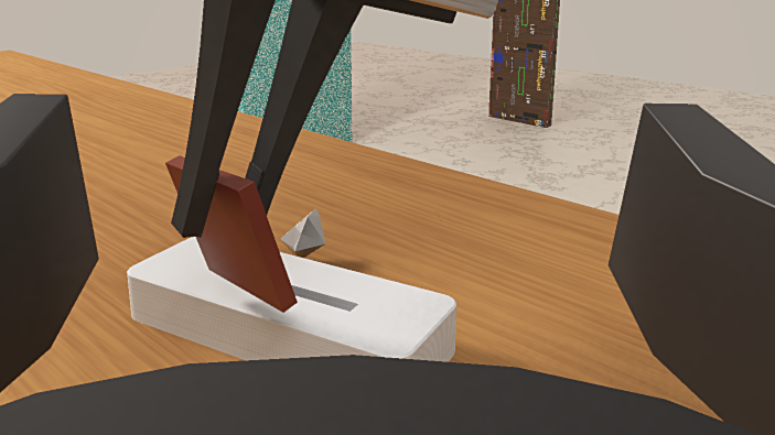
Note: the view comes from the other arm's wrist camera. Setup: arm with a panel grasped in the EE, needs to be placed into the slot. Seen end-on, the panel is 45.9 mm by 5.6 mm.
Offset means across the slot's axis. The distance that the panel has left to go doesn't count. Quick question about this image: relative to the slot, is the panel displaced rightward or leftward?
It's displaced leftward.

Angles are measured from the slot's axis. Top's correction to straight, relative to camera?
6° away from the camera.

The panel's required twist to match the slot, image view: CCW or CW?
CCW

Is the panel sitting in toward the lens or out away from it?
in

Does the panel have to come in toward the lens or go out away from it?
out

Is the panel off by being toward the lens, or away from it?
Toward the lens, 17 mm.

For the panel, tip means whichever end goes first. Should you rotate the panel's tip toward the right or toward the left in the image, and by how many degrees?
Toward the left, 15°
